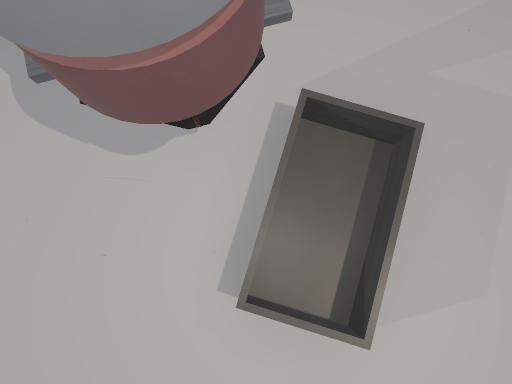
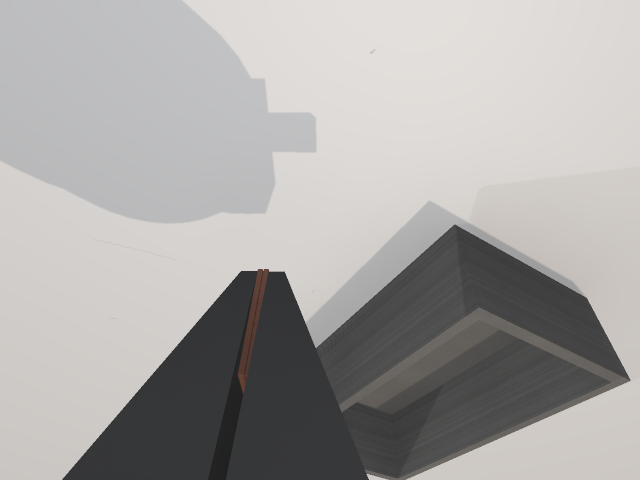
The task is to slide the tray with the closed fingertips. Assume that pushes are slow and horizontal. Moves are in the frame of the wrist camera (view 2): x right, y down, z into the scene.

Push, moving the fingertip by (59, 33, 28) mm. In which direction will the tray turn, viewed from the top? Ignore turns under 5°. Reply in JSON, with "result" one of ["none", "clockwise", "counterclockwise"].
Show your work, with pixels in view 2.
The push goes from (265, 285) to (443, 372).
In view 2, it goes mostly right.
The center of mass is at (420, 368). Projected to the push's height, it's at (425, 407).
The push's line passes above the center of mass.
Pushing right, above the center of mass, turns it clockwise.
Answer: {"result": "clockwise"}
